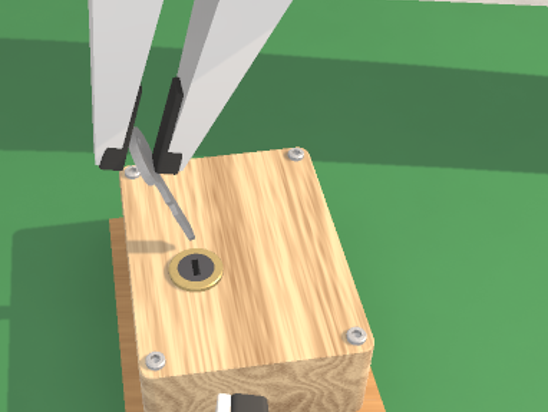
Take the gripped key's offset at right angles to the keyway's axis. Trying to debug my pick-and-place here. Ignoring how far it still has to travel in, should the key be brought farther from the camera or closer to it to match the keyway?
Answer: Closer
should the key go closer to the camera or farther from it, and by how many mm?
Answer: closer to the camera, 10.5 mm
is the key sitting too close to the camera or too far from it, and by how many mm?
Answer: too far from the camera, 10.5 mm
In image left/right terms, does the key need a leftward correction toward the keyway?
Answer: No
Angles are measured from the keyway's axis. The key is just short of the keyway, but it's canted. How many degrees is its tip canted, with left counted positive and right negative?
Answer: -20.1°
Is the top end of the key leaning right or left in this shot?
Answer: Left.
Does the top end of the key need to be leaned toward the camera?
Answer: No
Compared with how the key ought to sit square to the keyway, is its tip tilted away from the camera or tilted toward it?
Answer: Away from the camera
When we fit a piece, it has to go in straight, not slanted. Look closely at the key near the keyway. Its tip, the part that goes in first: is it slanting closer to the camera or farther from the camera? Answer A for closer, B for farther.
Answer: B
